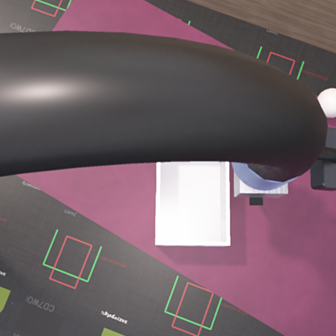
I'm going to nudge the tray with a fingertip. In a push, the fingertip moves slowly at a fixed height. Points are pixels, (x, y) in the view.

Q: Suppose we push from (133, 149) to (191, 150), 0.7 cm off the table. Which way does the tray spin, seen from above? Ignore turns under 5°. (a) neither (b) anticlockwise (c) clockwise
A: c

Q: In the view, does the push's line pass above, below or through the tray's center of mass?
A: Above it

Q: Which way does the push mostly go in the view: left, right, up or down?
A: right
